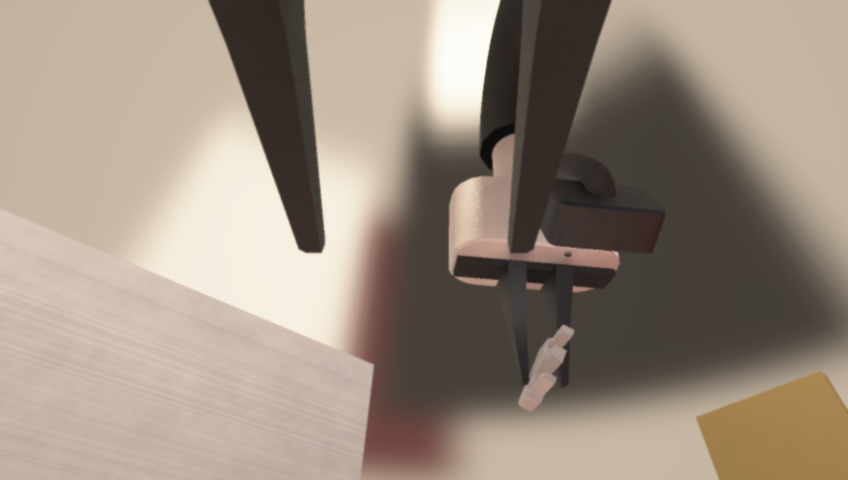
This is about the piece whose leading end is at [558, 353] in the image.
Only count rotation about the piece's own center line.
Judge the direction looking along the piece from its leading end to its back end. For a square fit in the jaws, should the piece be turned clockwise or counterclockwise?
counterclockwise
